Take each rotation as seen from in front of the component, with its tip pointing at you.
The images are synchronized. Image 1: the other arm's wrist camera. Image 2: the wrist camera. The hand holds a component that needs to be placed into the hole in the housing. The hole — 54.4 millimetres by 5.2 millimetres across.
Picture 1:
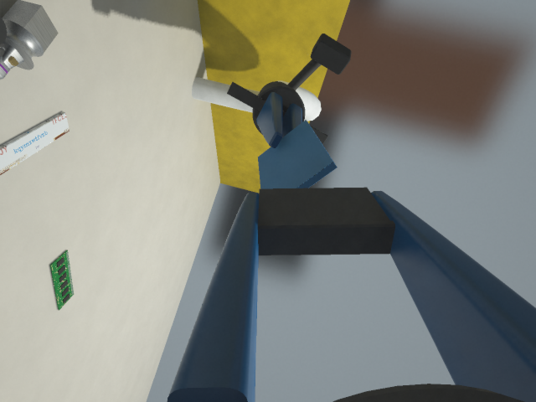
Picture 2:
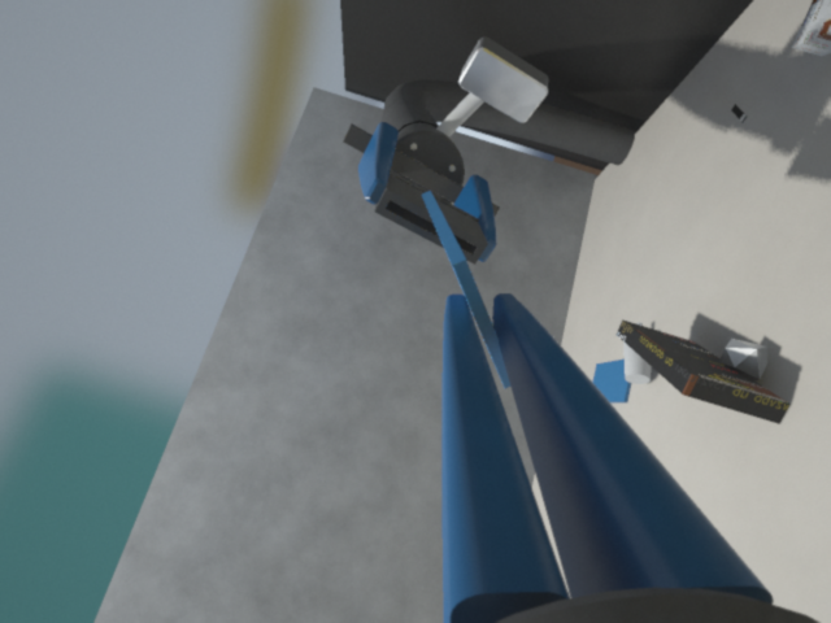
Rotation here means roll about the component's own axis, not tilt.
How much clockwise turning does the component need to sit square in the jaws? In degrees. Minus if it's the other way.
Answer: -23
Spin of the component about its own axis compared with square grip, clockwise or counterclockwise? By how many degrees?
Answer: Clockwise, 23°
